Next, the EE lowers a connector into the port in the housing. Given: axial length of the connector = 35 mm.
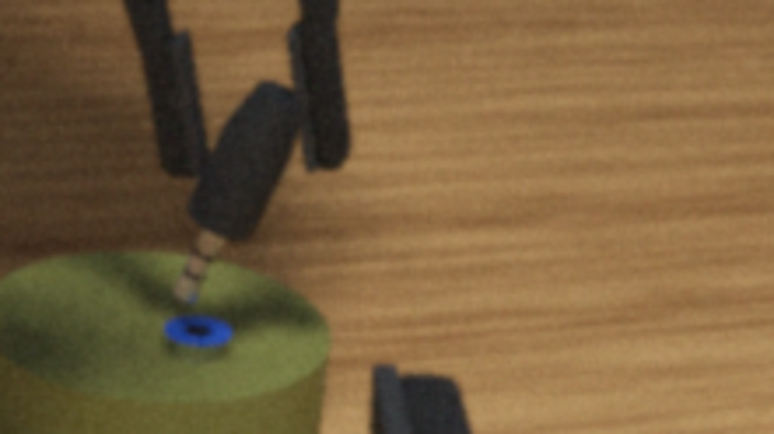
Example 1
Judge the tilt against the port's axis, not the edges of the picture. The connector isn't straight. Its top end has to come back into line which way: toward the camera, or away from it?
away
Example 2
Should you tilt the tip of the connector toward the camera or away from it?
toward
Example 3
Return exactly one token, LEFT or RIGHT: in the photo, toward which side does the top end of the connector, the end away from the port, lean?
RIGHT
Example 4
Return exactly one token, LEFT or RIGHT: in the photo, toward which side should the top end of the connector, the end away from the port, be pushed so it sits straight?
LEFT
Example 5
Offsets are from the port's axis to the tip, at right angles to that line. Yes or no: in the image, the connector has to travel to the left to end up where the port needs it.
No
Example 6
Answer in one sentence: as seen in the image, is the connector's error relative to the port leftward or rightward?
Its error is leftward.
